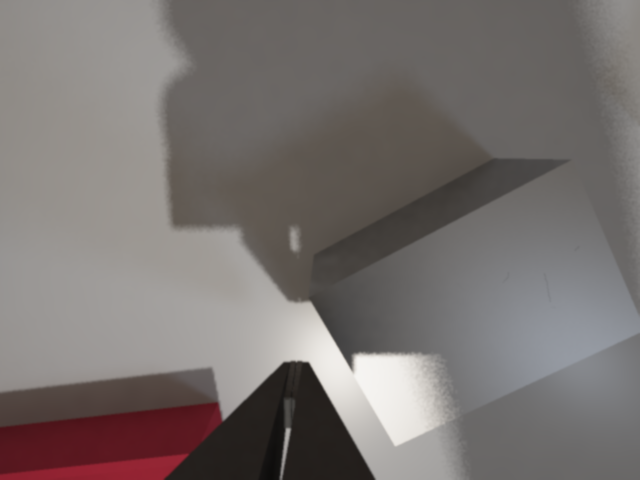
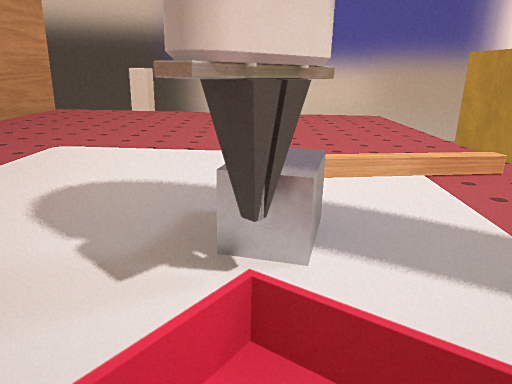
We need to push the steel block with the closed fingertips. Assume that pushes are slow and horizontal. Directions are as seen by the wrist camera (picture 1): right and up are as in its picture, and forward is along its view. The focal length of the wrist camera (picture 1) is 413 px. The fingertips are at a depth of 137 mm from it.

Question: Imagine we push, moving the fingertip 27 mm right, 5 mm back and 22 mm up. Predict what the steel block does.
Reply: It slides, and turns clockwise by about 10° (seen from above).
